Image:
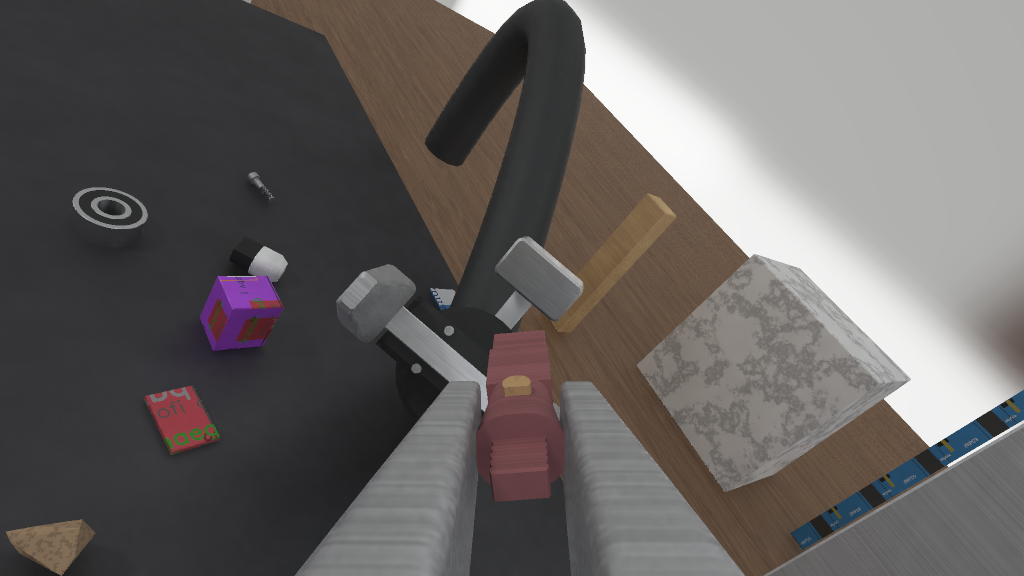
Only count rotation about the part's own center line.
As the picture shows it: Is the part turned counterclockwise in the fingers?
Yes

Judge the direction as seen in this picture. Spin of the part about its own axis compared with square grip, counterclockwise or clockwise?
Counterclockwise
